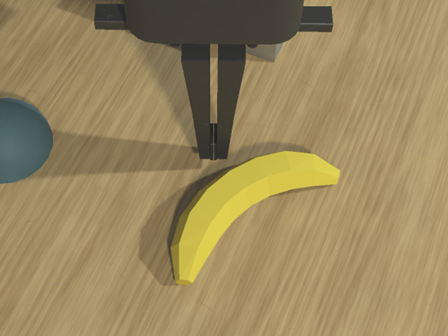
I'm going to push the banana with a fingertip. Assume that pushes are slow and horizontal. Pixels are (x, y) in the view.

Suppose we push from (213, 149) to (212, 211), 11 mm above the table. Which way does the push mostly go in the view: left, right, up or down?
down

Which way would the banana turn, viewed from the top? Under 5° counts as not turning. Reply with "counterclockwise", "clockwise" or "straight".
counterclockwise
